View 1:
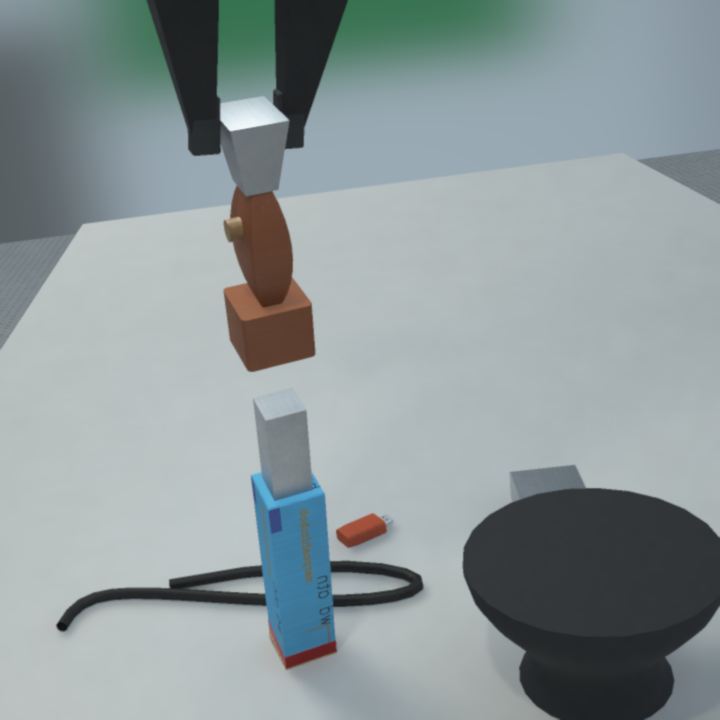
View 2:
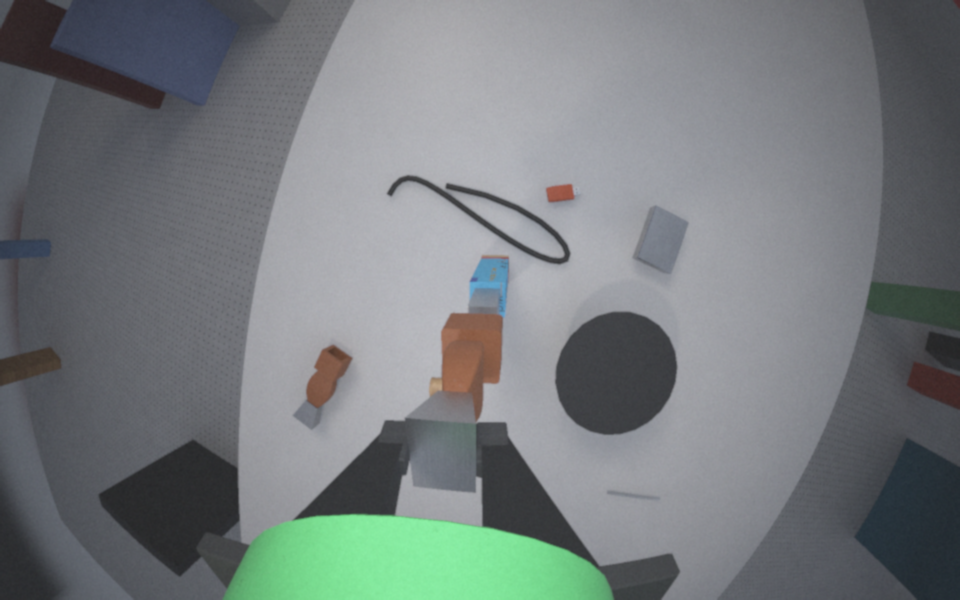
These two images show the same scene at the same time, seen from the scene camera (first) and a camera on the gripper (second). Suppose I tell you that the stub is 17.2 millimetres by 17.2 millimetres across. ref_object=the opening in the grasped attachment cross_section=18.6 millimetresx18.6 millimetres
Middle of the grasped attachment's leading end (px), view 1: (272, 347)
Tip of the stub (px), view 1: (279, 403)
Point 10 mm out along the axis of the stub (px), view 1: (277, 383)
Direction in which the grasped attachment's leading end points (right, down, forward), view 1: [0.04, 0.84, 0.55]
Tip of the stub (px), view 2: (481, 320)
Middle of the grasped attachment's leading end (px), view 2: (476, 338)
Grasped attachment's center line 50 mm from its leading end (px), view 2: (462, 386)
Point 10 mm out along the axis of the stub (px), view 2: (480, 326)
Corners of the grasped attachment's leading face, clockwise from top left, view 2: (449, 312), (503, 314), (501, 363), (450, 360)
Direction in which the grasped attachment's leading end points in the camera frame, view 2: [0.11, -0.31, 0.94]
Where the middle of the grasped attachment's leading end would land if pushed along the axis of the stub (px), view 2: (480, 320)
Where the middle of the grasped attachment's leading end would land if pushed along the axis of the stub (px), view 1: (277, 404)
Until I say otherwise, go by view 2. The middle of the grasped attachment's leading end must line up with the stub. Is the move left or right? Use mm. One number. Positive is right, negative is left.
0.7
